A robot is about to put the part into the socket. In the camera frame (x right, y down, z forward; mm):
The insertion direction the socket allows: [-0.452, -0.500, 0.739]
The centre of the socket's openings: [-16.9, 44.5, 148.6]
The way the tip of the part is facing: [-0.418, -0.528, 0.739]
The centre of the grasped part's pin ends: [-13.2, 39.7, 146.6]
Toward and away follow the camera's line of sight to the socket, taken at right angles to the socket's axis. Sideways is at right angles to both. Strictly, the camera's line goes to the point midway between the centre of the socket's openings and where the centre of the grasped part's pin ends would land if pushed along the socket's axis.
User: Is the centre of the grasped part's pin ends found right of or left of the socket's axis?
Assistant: Right

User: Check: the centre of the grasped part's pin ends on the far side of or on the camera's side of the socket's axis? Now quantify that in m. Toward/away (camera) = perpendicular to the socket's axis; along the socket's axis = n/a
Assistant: 0.0040 m to the camera's side

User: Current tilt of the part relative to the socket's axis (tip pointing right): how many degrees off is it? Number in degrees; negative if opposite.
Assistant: +2.4

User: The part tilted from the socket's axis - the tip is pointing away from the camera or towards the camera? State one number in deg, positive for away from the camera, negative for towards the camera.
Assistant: -0.7
